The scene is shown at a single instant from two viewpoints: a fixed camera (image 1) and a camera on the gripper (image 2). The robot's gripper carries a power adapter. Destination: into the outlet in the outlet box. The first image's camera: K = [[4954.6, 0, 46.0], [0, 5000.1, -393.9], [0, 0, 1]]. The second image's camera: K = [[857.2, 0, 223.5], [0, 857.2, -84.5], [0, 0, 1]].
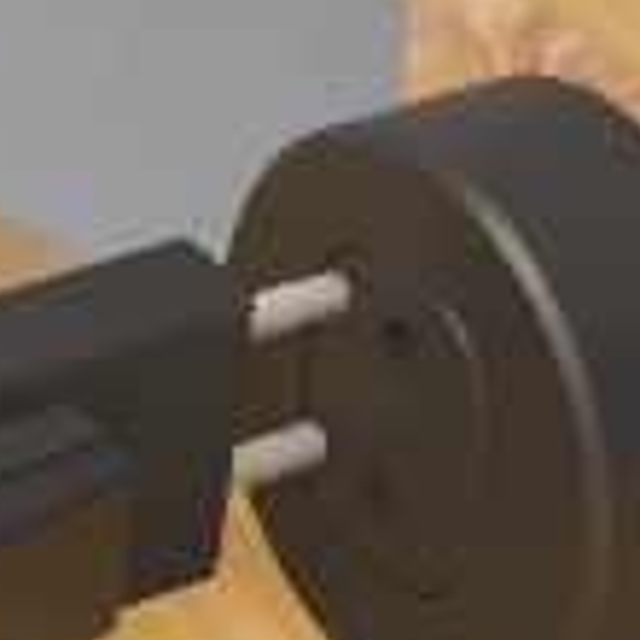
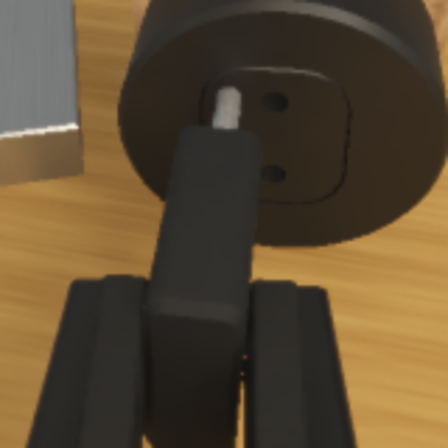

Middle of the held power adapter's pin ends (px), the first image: x=328, y=366
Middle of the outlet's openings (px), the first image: x=387, y=422
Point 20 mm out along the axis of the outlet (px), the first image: x=237, y=472
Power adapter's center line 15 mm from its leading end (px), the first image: x=216, y=402
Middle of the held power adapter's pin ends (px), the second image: x=227, y=132
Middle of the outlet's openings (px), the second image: x=273, y=139
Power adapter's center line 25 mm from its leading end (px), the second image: x=212, y=239
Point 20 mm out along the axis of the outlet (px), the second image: x=267, y=222
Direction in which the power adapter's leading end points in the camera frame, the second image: [0.10, -0.50, 0.86]
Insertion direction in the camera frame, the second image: [0.10, -0.50, 0.86]
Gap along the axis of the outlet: 1 mm
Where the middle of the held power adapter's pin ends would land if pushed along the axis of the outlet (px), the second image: x=228, y=127
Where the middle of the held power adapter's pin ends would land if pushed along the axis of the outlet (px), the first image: x=338, y=363

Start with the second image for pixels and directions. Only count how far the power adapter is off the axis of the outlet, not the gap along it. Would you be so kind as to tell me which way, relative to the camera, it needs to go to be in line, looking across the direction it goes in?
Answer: Away from the camera

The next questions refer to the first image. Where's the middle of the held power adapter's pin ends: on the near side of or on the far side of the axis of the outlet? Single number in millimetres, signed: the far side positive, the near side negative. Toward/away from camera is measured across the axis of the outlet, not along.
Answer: 5

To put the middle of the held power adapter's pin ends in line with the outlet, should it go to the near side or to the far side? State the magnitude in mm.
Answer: Near side, 5 mm
